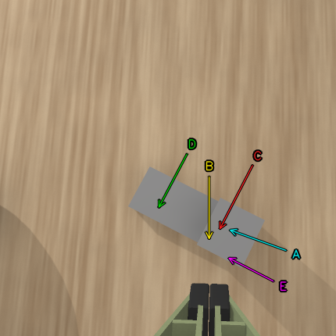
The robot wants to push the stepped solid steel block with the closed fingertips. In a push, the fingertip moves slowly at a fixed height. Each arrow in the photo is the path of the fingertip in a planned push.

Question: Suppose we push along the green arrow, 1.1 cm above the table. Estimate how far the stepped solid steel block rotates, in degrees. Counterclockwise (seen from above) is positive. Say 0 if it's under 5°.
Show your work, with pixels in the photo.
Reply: The push goes from (187, 154) to (159, 206).
In the photo, it goes mostly down.
The center of mass is at (209, 222).
The push's line passes left of the center of mass.
Pushing down, left of the center of mass, turns it counterclockwise.
Answer: 32
